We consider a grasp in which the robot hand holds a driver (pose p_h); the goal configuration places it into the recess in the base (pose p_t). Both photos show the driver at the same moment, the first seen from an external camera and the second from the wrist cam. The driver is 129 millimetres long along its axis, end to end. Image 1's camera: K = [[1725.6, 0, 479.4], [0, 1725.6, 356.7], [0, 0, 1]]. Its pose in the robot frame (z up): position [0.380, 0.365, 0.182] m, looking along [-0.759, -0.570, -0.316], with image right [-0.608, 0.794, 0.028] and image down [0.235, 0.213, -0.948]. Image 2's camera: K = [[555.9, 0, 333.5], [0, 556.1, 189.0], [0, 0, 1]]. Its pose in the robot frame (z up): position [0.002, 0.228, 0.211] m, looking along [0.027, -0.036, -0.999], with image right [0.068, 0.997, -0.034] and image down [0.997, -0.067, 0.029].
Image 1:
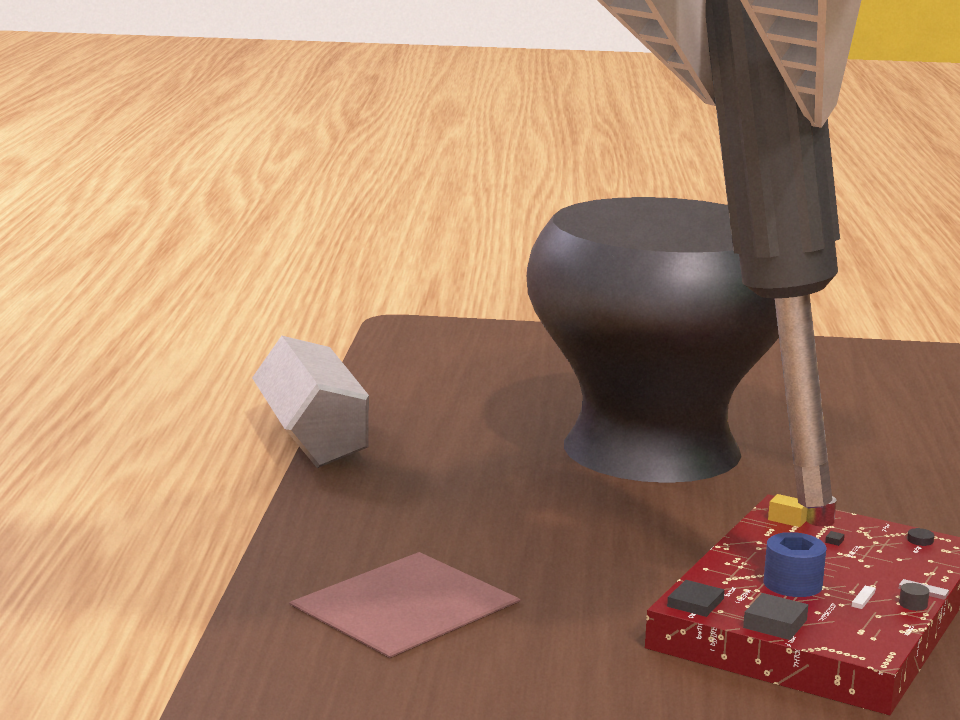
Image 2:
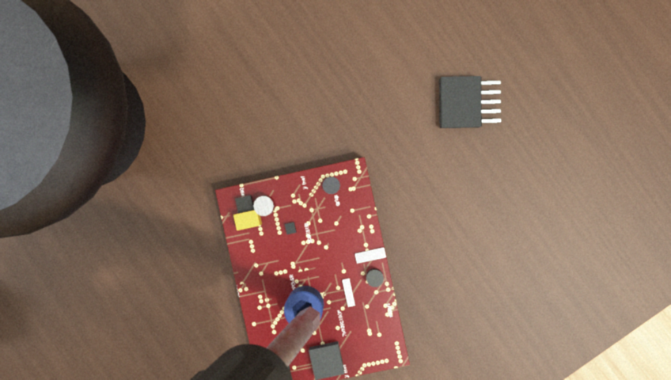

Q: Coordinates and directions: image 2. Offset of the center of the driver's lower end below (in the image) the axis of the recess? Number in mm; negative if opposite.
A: -0.6

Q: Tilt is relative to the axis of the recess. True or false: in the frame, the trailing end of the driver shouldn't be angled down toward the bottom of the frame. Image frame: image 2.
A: True

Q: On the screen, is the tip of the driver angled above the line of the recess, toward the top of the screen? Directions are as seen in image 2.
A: Yes

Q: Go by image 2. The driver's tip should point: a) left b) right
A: a

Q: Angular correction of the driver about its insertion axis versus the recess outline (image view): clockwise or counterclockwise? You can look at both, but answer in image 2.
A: counterclockwise

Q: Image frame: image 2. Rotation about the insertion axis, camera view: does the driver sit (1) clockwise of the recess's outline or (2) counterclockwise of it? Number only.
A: 1
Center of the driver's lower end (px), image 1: [815, 503]
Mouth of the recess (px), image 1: [796, 543]
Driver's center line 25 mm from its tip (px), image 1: [803, 397]
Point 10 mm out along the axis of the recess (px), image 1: [800, 503]
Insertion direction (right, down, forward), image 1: [-0.03, 0.95, 0.32]
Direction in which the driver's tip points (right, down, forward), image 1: [0.15, 0.96, 0.24]
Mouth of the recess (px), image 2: [303, 310]
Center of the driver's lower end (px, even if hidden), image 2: [310, 317]
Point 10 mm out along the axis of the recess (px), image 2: [300, 318]
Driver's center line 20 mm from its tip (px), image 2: [292, 338]
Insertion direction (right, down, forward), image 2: [0.03, -0.03, 1.00]
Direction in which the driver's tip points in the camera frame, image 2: [0.22, -0.09, 0.97]
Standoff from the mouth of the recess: 10.8 mm
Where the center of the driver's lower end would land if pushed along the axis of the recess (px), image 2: [313, 309]
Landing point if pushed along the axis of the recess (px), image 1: [811, 547]

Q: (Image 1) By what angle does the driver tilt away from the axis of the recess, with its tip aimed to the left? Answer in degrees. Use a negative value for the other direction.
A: -11

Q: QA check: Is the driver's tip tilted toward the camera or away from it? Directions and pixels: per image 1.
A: The tip is tilted 2° toward the camera.

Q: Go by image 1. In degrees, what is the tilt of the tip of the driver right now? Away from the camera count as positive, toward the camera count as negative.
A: -2°
